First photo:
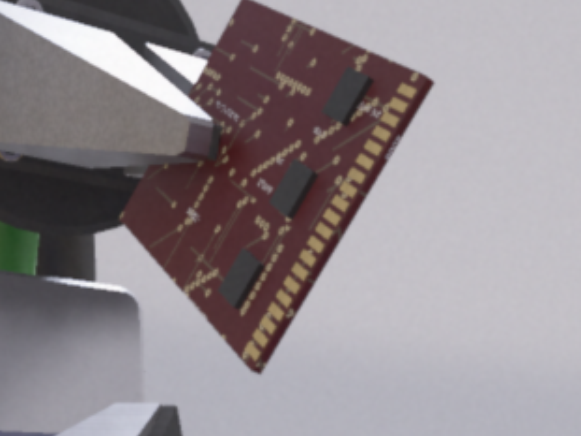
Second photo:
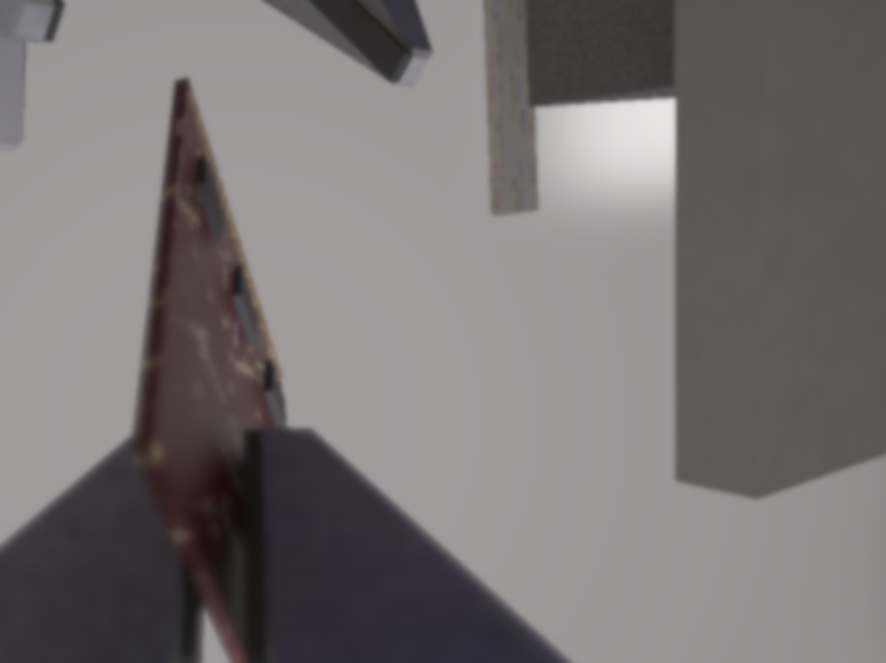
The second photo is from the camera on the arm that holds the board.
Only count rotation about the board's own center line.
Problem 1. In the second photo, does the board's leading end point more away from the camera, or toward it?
Away

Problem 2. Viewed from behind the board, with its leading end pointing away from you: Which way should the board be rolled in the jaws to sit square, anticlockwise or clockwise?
Clockwise

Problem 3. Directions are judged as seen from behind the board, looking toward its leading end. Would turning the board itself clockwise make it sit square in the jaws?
Yes

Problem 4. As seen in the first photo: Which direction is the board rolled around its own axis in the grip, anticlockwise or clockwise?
Clockwise
